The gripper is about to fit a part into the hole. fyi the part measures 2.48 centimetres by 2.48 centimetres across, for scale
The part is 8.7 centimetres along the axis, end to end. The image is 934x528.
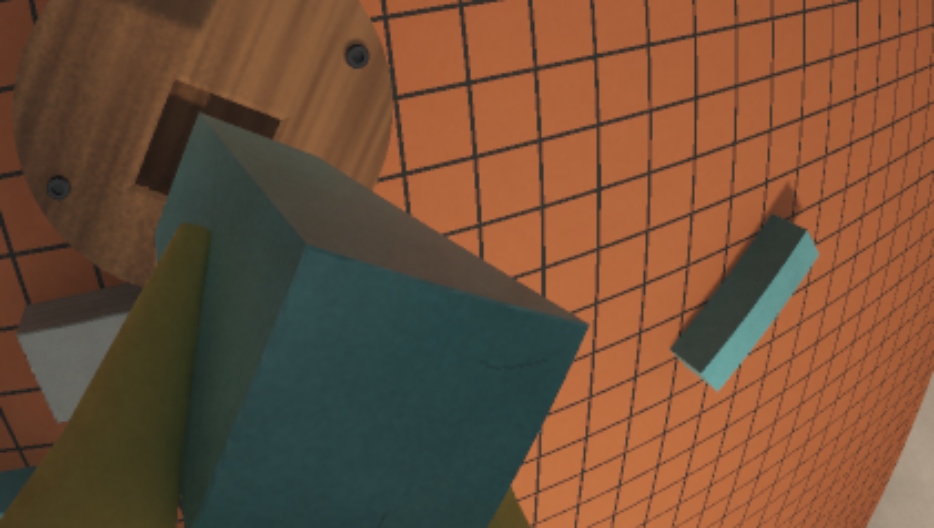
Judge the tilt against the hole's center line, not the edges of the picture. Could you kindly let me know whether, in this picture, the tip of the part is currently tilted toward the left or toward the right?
The tip is tilted toward the left.
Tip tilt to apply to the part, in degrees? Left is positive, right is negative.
-3°
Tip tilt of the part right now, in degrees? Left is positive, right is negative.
+3°
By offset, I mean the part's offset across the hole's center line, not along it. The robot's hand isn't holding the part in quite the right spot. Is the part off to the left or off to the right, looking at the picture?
It's off to the right.
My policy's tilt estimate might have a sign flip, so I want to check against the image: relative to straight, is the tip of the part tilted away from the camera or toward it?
The tip is tilted away from the camera.
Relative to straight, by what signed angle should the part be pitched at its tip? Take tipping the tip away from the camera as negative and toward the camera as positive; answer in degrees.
+7°
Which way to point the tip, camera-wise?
Toward the camera.
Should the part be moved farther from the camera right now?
Yes
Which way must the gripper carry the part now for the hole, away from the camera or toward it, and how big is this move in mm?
Away from the camera, 4.4 mm.
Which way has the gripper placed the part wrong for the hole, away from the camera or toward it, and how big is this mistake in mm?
Toward the camera, 4.4 mm.
